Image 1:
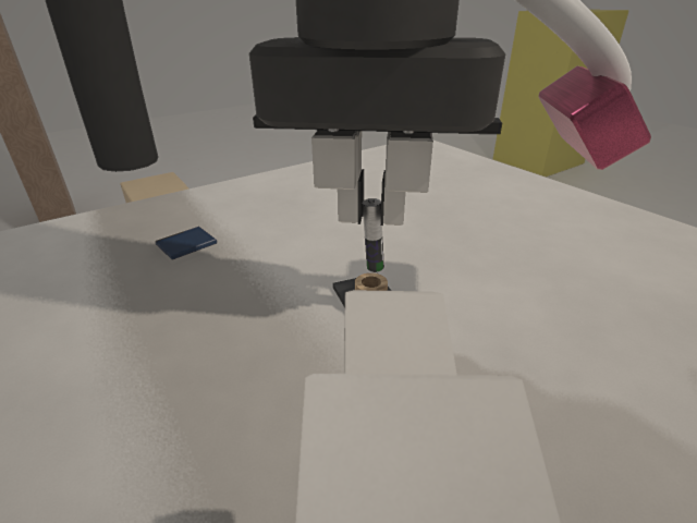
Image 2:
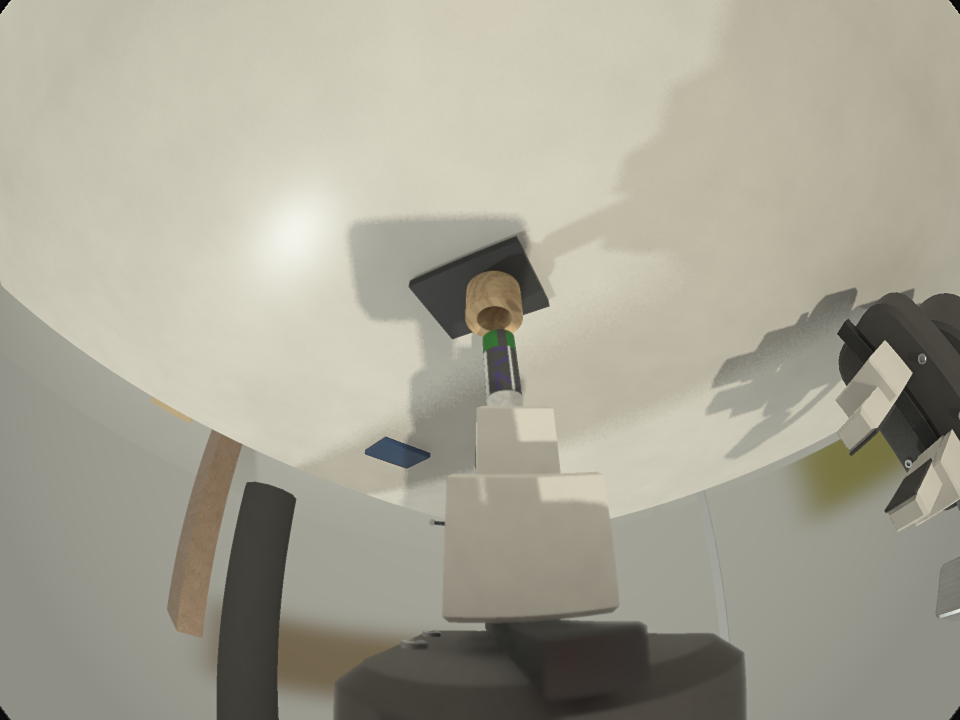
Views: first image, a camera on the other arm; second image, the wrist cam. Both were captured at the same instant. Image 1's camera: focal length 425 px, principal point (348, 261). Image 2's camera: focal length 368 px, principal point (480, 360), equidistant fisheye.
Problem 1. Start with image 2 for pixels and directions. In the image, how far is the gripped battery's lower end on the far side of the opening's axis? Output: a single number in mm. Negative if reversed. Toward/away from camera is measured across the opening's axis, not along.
-2.3
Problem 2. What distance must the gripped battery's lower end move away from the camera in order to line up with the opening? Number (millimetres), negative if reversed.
2.3
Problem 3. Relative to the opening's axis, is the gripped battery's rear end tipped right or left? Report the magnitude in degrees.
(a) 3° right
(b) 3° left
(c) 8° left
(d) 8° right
a
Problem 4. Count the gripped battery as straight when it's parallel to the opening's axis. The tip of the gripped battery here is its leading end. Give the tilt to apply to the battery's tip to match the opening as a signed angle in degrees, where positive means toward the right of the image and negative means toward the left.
+3°
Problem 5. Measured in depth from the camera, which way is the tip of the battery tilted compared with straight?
Toward the camera
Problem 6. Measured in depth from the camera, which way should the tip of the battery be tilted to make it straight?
Away from the camera
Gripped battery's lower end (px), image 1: (375, 267)
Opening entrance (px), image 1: (371, 281)
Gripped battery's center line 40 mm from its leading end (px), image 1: (371, 208)
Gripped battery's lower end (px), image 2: (498, 338)
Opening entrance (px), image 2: (494, 318)
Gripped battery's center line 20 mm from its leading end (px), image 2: (503, 391)
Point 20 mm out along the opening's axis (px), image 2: (495, 363)
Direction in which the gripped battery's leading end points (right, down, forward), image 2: [-0.05, -0.82, 0.57]
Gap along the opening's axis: 11.3 mm
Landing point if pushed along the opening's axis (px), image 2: (497, 314)
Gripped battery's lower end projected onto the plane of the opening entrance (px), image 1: (375, 282)
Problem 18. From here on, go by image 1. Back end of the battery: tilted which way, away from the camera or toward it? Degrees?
Toward the camera, 3°
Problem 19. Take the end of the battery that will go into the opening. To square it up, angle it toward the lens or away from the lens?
Toward the lens
